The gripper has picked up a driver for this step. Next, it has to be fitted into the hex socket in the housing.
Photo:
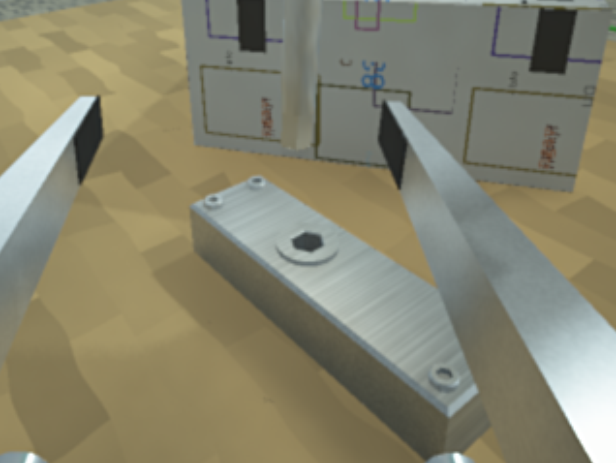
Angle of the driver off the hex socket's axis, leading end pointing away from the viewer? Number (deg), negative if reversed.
2

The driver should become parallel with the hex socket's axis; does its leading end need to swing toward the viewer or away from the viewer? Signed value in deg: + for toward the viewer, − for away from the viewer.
2

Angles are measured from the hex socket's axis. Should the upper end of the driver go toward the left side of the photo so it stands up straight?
Yes

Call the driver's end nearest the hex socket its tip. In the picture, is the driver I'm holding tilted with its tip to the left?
Yes

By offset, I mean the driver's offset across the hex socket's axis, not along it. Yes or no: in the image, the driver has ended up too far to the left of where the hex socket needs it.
Yes

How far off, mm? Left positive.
3 mm
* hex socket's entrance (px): (307, 241)
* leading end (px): (295, 143)
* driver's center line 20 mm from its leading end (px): (299, 70)
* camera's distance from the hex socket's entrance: 16.6 cm
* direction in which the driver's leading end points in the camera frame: [-0.02, 0.89, 0.46]
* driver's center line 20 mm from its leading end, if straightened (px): (294, 69)
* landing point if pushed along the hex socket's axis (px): (296, 236)
